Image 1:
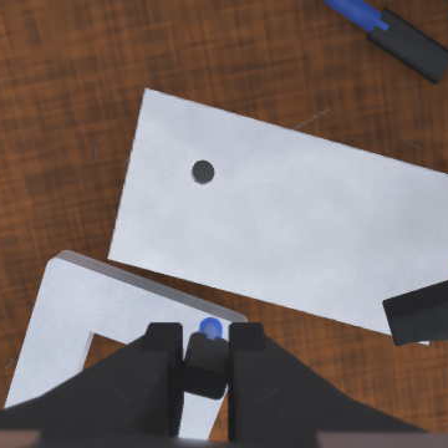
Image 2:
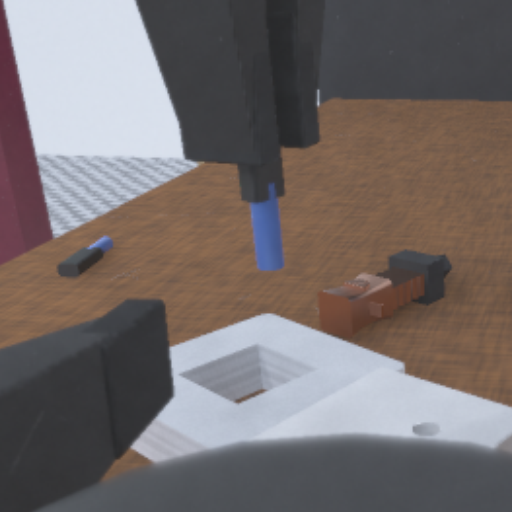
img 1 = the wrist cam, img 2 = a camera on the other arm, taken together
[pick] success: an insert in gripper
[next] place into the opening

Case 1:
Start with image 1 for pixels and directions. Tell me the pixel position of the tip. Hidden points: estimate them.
(210, 328)
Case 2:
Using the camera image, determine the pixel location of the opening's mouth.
(202, 172)
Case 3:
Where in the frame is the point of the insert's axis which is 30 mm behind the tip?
(204, 372)
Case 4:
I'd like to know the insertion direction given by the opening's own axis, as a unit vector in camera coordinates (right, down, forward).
[0.02, -0.32, 0.95]
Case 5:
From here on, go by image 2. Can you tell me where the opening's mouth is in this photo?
(426, 429)
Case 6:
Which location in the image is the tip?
(270, 266)
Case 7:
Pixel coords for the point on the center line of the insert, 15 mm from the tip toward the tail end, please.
(263, 192)
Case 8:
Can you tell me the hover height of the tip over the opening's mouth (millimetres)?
32.7 mm
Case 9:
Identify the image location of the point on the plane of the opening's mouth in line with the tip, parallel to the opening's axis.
(286, 412)
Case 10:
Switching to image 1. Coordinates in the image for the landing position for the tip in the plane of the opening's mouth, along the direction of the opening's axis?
(215, 295)
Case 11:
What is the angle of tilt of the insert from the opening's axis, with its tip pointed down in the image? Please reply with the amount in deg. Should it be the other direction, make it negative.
0
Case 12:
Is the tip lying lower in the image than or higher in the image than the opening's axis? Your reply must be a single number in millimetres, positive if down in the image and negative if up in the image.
31.3
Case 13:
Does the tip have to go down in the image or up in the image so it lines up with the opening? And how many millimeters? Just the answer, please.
Up, 31.3 mm
